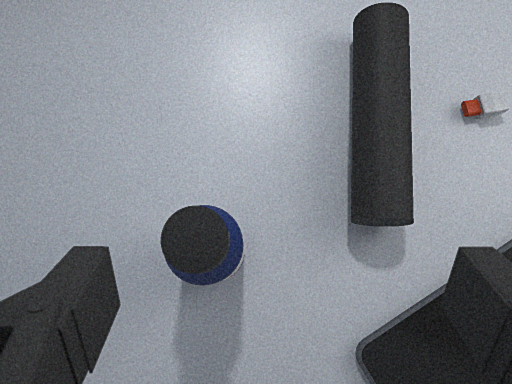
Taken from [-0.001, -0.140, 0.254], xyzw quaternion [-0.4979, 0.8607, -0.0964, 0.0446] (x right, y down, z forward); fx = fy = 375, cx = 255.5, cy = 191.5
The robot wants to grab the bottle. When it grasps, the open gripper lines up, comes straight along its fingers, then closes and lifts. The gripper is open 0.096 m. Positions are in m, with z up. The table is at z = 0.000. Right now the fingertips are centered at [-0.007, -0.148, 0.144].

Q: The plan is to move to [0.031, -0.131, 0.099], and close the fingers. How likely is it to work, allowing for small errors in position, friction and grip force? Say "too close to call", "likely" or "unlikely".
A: likely
